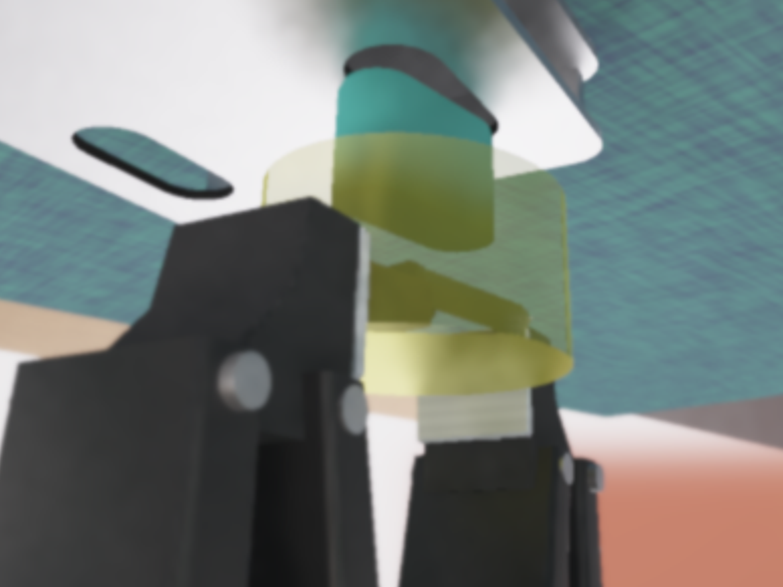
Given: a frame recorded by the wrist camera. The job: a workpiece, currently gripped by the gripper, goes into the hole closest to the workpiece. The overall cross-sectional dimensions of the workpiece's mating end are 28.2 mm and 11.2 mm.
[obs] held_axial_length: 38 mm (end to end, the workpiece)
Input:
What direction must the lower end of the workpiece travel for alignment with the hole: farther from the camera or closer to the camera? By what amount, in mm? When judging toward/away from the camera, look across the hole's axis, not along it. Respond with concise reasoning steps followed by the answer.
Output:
Leading end at [419, 110], hole at [425, 101]
Gap along the axis ≈ 0.2 mm
Pushed straight in, it lands at [419, 109]
Its miss has a component of 8.1 px farther from the camera
Scale that way ≈ 3.4 px/mm
Offset = 8.1 / 3.4 = 2.4 mm
=> 2.4 mm closer

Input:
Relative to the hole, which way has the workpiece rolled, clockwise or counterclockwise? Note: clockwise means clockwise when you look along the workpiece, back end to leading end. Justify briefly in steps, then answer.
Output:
Across its leading end, its midline runs from [392, 121] to [447, 98]
Matched to the hole, that would run from [387, 118] to [451, 102]
So it's rolled about 13° counterclockwise
=> counterclockwise

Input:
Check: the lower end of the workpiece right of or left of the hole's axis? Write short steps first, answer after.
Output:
Leading end at [419, 110], hole at [425, 101]
Gap along the axis ≈ 0.2 mm
Pushed straight in, it lands at [419, 109]
Its miss has a component of 6.5 px left
Scale that way ≈ 6.94 px/mm
Offset = 6.5 / 6.94 = 0.9 mm
=> left

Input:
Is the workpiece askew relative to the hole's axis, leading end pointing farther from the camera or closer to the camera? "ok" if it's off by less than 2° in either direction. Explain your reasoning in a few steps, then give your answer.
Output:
If it were straight, the workpiece would be seen about 61° from end-on
It's seen about 61° from end-on
Its back end leans 61 - 61 = 0°
=> ok

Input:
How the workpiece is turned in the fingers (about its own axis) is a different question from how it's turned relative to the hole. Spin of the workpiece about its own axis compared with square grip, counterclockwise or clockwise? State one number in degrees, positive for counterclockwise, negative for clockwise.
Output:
+13
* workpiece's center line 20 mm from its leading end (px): [416, 239]
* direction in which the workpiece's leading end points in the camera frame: [0.00, -0.93, 0.36]
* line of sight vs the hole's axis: 61°
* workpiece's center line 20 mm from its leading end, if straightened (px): [415, 239]
